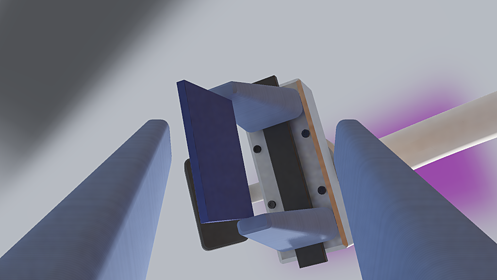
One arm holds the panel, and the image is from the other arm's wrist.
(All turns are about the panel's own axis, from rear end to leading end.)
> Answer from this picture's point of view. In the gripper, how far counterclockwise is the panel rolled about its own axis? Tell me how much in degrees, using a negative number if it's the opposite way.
-4

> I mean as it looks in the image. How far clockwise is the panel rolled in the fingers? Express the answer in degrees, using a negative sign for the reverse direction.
4

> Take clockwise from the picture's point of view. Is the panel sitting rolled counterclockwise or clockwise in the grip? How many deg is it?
4° clockwise
